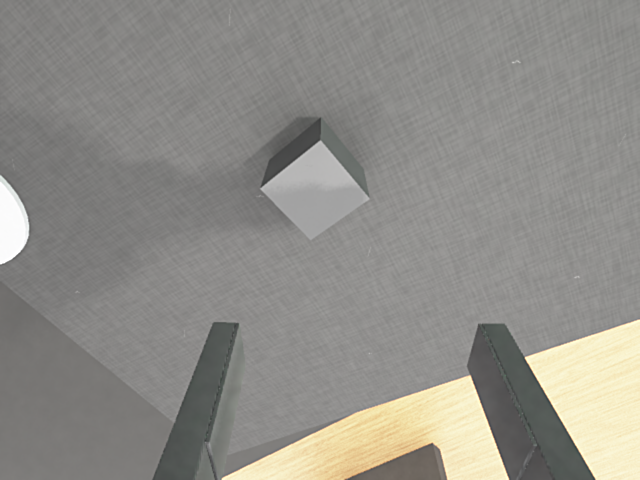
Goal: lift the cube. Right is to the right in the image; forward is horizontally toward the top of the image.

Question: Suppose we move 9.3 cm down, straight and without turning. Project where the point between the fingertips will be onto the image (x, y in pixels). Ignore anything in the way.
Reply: [344, 205]

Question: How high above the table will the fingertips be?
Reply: 5.7 cm

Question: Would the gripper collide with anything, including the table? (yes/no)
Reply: no

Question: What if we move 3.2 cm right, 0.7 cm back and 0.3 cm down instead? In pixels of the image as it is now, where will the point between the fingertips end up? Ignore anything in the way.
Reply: [455, 352]

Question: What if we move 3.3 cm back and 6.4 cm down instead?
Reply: [344, 293]
